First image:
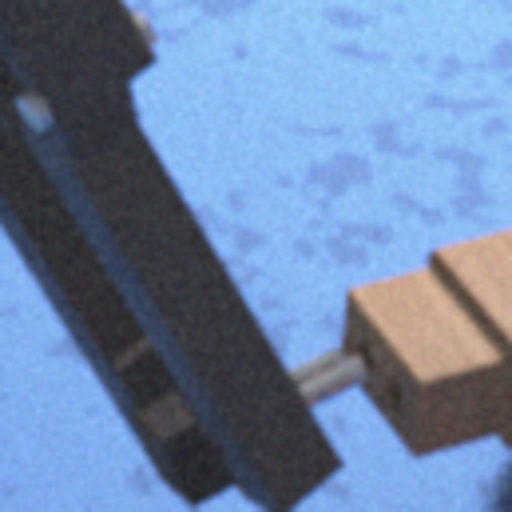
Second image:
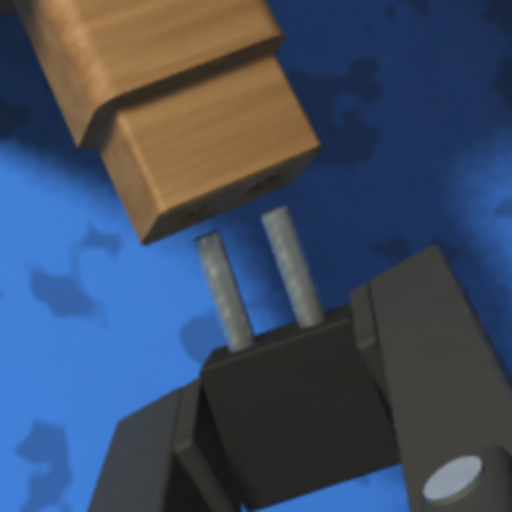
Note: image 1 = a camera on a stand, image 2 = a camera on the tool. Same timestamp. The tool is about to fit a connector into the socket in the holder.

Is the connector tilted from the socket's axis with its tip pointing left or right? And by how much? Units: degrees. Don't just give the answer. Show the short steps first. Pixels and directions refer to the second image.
Tip at (239, 223)
20 mm back along its center line: (304, 408)
If it were straight, that would be at (326, 403)
The difference has a component of 22.5 px left
At about 9.67 px/mm, that's 22.5 / 9.67 = 2.3 mm
Its rear end leans asin(2.3 / 20) = 7° that way, so its tip points right
So: right, 7 deg
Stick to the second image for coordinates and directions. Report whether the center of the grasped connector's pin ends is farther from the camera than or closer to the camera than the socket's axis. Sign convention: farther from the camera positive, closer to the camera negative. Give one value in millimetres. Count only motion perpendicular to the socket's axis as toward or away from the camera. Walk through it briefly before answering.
The second image: tip at (239, 223), socket at (232, 198)
The first image: tip at (352, 362), socket at (378, 373)
Let g be the gap along the axis, d the offset away from the second image's camera, and s the offset to the right in the second image
s ≈ -0.5 mm
In the second image it looks 2.7 mm out along the axis: 0.98 g + 0.18 d = 2.7
In the first image it looks -2.1 mm across the axis (down is positive): 0.92 d + 0.39 s = -2.1
Solving: g = 3.1 mm, d = -2.1 mm
So: -2.1
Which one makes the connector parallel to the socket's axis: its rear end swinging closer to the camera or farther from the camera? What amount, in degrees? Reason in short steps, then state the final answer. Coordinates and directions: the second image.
If it were straight, the connector would be seen about 80° from end-on
It's seen about 95° from end-on
Its rear end leans 95 - 80 = 15° farther from the camera, so its tip points closer to the camera
So: closer, 15 deg
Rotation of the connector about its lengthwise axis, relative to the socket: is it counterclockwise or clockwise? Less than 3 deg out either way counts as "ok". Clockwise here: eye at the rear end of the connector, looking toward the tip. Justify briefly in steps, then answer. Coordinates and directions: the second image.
Across its tip, its midline runs from (192, 240) to (287, 206)
Matched to the socket, that would run from (194, 241) to (283, 205)
So it's rolled about 30° counterclockwise
So: counterclockwise
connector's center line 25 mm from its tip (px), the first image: (174, 453)
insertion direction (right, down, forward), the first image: [0.92, -0.16, 0.36]
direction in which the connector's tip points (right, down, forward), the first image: [0.89, -0.40, 0.21]
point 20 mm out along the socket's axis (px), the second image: (316, 372)
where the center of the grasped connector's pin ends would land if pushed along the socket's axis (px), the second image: (227, 196)
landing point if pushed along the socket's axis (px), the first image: (375, 356)
